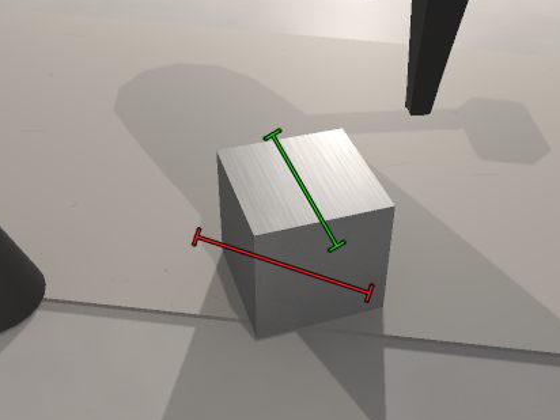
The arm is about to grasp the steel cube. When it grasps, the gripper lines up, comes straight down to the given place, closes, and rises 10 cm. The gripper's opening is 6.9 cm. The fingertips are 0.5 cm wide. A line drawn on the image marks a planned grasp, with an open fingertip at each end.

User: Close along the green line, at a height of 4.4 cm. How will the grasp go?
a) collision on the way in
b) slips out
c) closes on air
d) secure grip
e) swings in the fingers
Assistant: d
